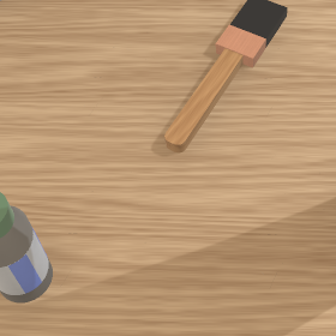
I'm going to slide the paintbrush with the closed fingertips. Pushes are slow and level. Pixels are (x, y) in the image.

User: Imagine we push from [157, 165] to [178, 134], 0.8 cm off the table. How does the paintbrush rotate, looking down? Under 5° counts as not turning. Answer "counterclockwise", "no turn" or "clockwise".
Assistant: no turn
